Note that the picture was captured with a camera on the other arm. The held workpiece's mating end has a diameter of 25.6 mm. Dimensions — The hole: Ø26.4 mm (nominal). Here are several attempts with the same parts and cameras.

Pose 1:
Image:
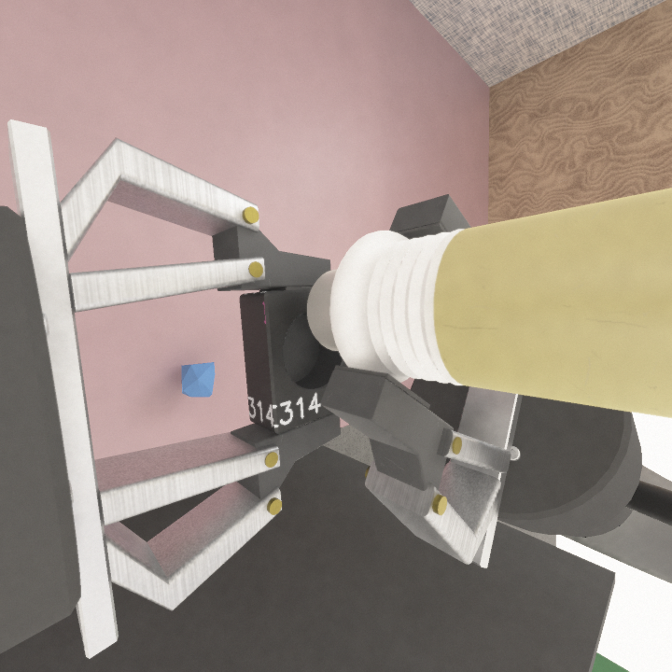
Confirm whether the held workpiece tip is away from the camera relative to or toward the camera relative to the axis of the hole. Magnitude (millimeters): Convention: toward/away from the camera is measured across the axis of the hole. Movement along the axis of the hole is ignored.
Away, 0.6 mm
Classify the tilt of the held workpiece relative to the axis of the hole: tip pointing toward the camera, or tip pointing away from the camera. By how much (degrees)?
0 degrees
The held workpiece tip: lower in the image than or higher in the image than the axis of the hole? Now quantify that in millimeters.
Higher, 13.2 mm
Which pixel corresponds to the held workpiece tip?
(336, 310)
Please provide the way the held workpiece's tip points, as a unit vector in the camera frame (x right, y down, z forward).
[-0.68, -0.03, 0.74]

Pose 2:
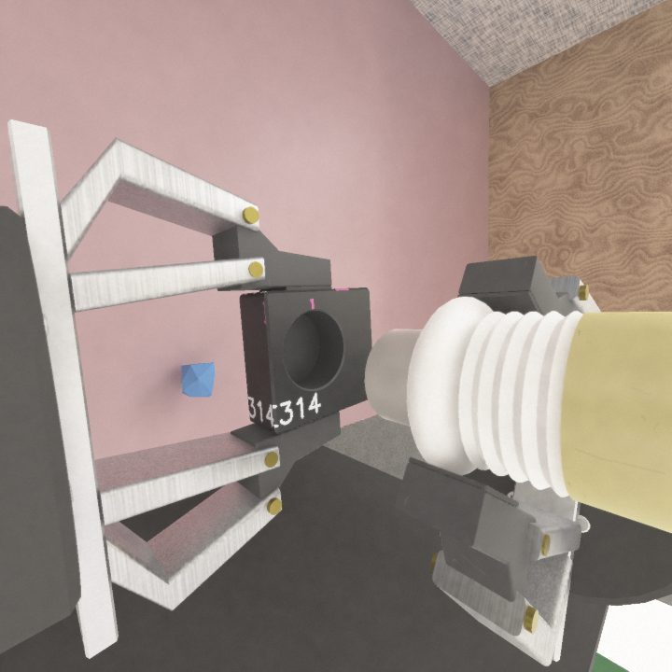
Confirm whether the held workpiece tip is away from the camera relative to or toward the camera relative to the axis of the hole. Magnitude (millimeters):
Away, 5.9 mm
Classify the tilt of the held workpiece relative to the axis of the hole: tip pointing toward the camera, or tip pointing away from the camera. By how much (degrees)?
0 degrees
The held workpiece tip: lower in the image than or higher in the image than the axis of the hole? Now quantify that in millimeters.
Lower, 4.0 mm
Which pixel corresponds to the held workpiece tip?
(393, 373)
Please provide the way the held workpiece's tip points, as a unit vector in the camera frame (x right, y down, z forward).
[-0.68, -0.03, 0.74]

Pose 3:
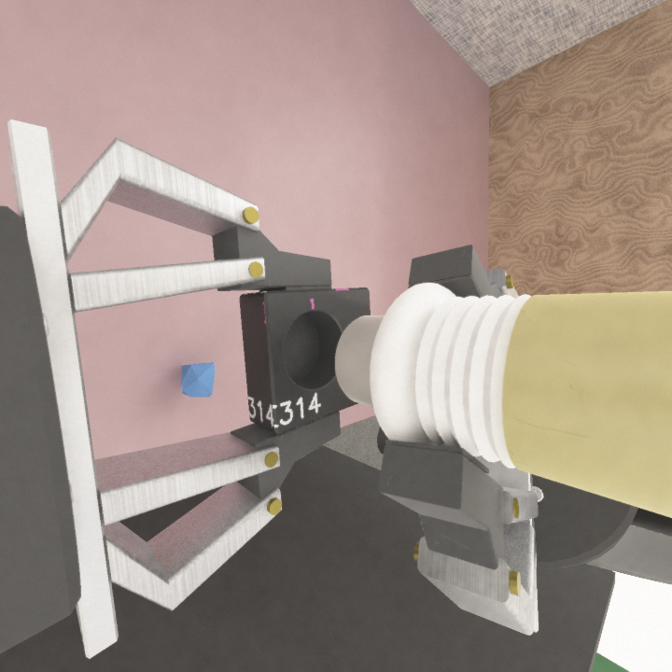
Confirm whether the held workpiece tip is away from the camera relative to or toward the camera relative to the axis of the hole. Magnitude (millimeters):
Away, 1.8 mm
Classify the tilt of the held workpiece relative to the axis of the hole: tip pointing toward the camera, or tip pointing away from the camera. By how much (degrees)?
Toward, 1 degree
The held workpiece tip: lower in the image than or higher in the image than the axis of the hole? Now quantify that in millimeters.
Lower, 0.9 mm
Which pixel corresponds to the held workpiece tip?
(364, 358)
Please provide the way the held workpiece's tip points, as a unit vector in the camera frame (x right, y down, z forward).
[-0.69, -0.04, 0.72]

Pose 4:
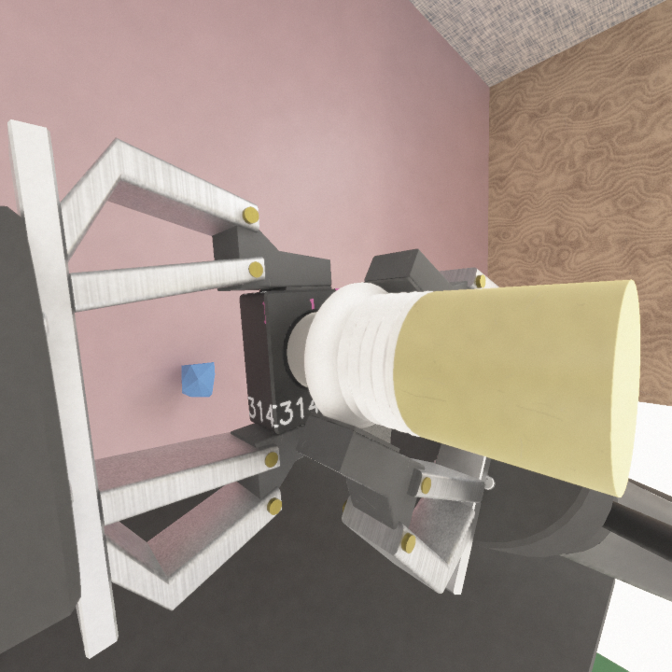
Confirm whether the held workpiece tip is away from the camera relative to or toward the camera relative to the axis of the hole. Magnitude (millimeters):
0.0 mm
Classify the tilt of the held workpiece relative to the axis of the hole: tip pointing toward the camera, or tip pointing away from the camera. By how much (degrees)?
0 degrees
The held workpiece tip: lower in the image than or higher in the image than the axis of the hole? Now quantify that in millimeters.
0.0 mm
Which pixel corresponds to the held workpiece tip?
(317, 350)
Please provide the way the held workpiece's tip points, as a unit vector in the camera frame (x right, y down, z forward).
[-0.68, -0.03, 0.74]

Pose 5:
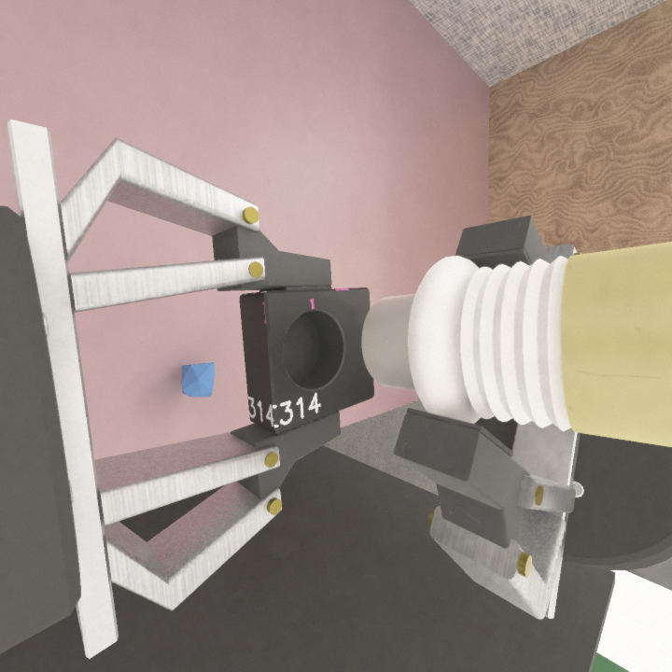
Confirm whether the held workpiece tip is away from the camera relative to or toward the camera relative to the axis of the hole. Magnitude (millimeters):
Away, 4.6 mm
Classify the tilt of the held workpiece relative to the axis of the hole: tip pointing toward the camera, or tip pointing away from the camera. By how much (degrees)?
Toward, 4 degrees
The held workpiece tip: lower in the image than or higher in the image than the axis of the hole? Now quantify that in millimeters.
Higher, 4.6 mm
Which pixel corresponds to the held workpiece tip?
(387, 341)
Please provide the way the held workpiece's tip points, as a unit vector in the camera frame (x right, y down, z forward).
[-0.73, 0.02, 0.68]

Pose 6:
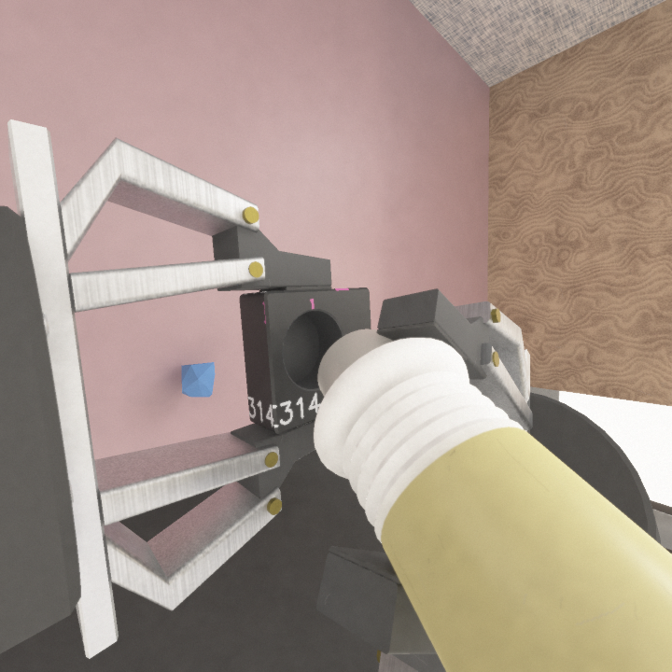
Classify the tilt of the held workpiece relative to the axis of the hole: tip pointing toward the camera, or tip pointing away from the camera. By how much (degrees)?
Away, 12 degrees
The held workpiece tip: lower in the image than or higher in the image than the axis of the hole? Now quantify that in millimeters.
Lower, 3.1 mm
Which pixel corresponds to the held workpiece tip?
(357, 365)
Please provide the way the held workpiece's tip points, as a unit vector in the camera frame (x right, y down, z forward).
[-0.38, -0.47, 0.79]

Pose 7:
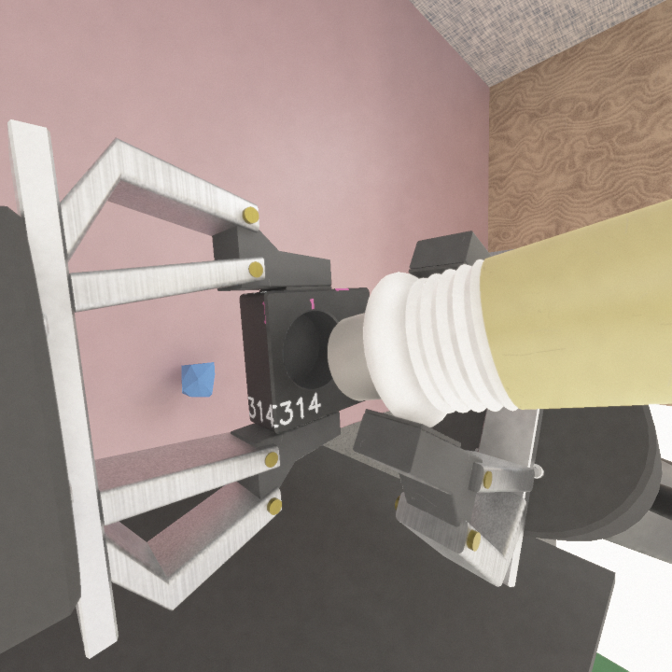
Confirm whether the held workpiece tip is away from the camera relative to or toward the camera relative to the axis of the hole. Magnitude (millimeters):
Away, 3.3 mm
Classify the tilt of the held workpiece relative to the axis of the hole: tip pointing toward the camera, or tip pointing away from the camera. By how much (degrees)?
Toward, 5 degrees
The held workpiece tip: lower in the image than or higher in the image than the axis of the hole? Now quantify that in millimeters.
Lower, 1.4 mm
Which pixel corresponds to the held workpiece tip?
(353, 358)
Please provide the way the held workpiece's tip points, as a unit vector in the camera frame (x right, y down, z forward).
[-0.74, 0.20, 0.64]

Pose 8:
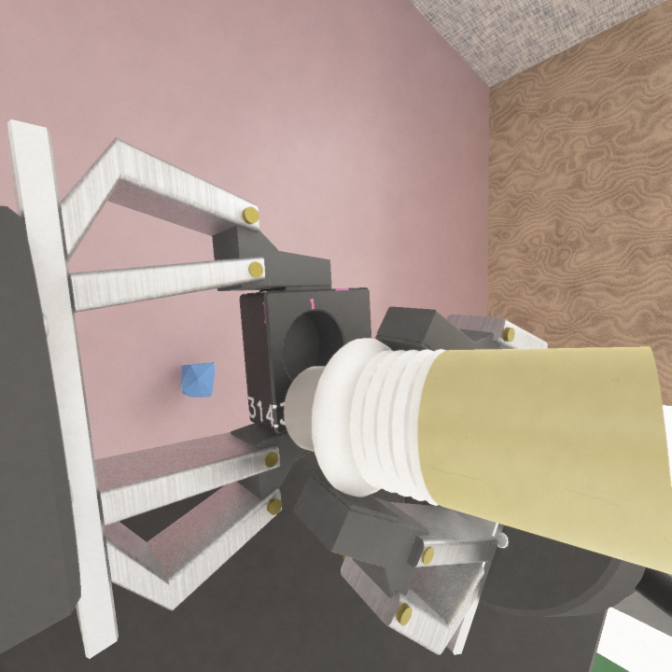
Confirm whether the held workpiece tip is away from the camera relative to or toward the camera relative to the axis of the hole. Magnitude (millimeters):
Toward, 0.3 mm
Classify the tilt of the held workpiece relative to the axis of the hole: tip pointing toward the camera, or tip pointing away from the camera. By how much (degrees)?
Toward, 5 degrees
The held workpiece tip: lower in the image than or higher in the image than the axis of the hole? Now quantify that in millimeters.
Lower, 18.1 mm
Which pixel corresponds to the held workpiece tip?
(313, 406)
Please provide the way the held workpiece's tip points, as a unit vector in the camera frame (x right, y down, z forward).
[-0.76, 0.06, 0.65]
